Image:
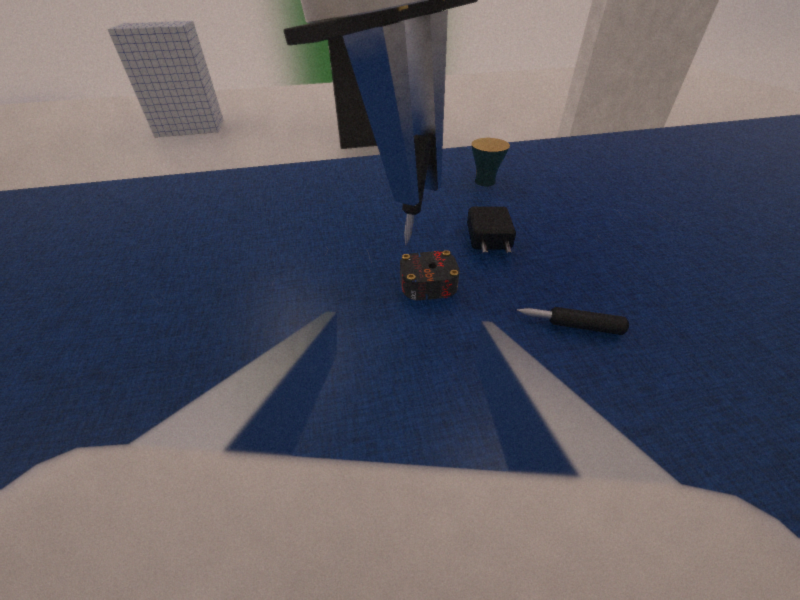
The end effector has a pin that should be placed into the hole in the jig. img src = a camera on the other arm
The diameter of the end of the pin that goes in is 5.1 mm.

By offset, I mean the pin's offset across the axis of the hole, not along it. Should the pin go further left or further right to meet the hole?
right

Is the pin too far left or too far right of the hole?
left

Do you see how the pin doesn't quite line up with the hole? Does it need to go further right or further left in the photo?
It needs to go further right.

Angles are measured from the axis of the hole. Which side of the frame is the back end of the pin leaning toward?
Right

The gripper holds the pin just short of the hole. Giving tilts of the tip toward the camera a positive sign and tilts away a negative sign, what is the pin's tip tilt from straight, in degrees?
+16°

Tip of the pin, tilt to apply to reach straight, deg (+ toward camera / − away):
-16°

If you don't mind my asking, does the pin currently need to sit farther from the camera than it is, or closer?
farther

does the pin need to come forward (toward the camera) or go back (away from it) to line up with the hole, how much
back, 9.9 mm
